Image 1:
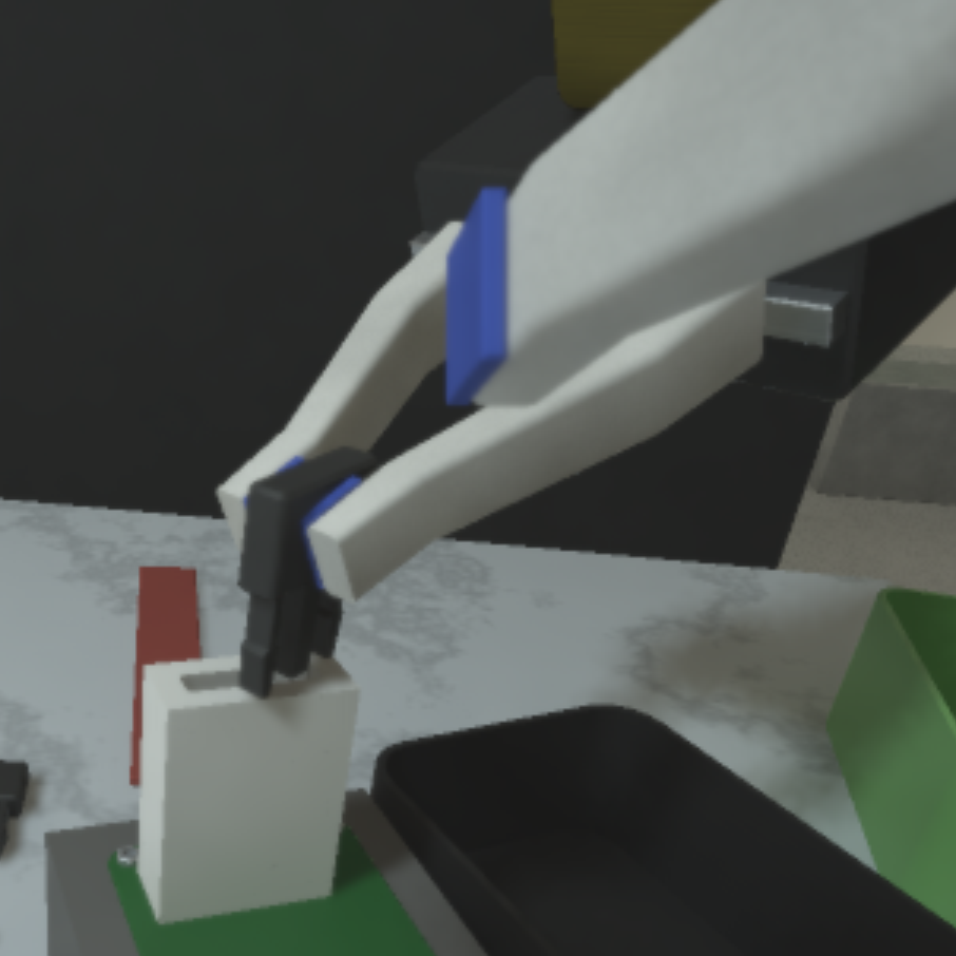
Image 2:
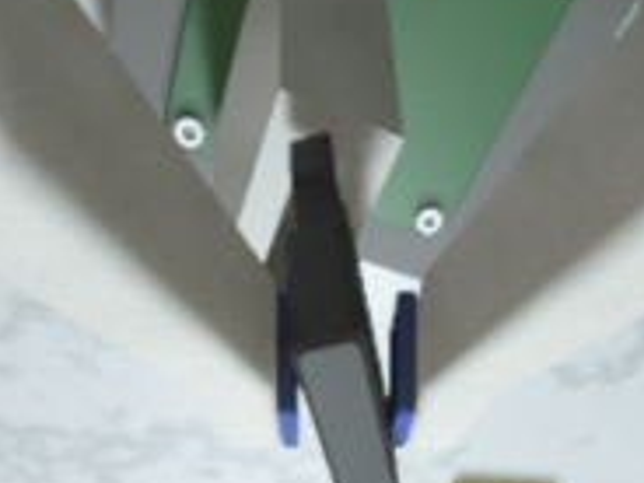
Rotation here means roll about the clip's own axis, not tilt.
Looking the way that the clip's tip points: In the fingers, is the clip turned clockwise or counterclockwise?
Counterclockwise
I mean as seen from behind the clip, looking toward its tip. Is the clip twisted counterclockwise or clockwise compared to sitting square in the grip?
Counterclockwise
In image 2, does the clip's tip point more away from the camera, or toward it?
Away
